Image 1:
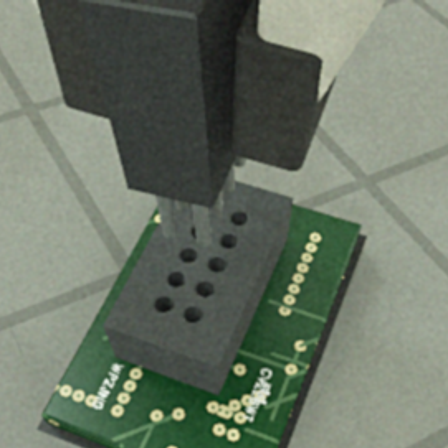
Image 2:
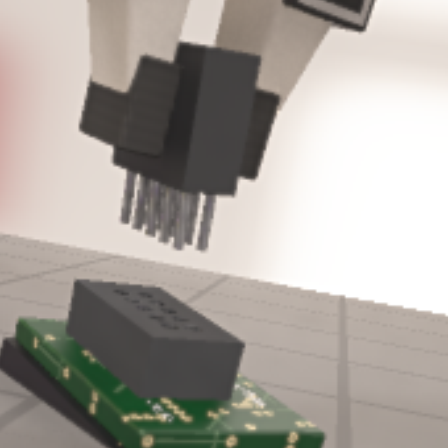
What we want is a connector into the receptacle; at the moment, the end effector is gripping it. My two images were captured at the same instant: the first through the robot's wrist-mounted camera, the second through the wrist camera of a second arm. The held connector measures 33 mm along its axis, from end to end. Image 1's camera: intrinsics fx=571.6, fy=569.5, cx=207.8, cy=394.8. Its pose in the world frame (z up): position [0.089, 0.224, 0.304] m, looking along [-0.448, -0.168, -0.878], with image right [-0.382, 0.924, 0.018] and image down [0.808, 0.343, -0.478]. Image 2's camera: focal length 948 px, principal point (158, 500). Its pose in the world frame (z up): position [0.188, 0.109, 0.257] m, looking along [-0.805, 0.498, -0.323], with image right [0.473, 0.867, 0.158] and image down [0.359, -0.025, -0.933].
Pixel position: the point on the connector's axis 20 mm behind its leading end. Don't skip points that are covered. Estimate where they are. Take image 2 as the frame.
(179, 123)
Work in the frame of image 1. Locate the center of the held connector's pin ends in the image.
(211, 183)
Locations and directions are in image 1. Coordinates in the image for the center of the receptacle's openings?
(202, 258)
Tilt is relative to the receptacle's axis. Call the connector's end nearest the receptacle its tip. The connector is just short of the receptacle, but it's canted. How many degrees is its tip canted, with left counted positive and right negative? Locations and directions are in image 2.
-3°
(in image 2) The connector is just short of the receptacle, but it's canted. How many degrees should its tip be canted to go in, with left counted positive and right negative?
+3°
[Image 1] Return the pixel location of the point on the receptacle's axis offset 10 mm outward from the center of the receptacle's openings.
(200, 218)
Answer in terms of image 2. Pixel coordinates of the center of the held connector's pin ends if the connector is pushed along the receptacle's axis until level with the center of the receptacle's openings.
(147, 302)
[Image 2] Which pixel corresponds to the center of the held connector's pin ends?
(161, 236)
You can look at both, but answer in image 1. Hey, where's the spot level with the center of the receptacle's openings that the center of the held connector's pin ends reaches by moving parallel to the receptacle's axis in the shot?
(213, 239)
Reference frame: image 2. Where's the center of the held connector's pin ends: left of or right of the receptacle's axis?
left
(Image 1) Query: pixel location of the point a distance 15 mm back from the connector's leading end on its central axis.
(203, 92)
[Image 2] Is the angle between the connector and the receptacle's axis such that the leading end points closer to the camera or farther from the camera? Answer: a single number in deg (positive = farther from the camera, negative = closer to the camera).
1
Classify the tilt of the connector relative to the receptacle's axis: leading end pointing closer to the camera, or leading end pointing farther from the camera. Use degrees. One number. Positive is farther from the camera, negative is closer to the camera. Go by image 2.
1
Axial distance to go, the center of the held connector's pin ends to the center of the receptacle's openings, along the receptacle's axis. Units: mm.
13.0 mm
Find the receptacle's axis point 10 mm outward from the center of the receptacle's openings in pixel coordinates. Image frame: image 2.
(167, 257)
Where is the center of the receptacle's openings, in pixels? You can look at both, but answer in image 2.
(156, 309)
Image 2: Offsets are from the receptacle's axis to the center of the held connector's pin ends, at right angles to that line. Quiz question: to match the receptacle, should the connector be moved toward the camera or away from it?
Toward it
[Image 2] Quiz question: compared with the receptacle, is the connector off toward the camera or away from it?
Away from it
